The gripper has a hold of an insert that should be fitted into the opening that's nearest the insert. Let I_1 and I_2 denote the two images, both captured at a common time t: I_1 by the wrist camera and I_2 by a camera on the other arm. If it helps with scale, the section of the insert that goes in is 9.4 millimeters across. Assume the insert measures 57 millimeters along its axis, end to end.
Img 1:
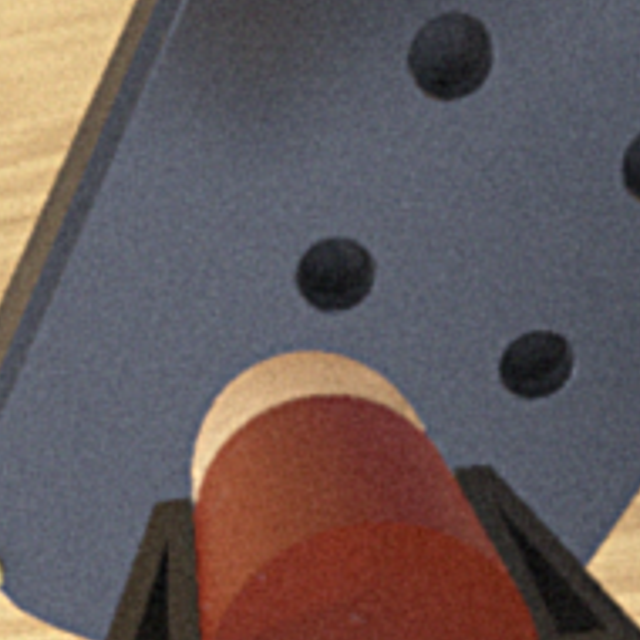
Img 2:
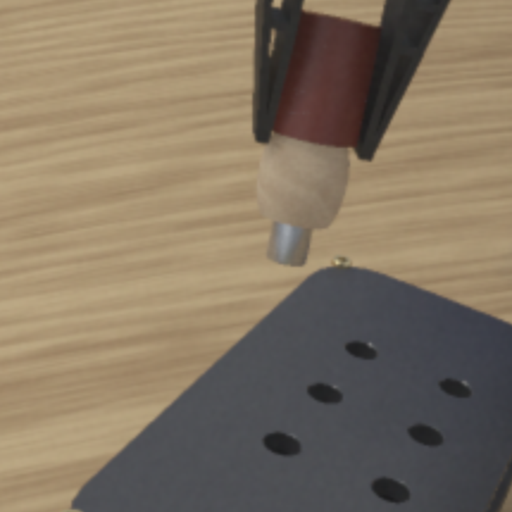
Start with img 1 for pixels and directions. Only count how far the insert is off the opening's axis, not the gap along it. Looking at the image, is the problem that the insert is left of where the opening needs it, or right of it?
It's left of it.
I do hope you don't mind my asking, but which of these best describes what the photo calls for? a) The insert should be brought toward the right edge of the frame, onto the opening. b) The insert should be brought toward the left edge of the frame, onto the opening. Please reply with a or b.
a
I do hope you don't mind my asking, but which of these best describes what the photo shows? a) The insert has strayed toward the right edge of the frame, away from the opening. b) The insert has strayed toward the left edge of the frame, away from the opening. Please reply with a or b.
b
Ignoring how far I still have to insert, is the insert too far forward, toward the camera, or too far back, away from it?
It's too far forward.
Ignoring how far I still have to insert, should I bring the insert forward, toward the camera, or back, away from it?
I should bring it back.
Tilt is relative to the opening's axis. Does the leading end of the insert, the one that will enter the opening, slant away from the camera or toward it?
away
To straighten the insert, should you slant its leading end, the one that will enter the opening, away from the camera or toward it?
toward
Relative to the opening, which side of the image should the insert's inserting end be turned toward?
Right
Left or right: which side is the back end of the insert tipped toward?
Right
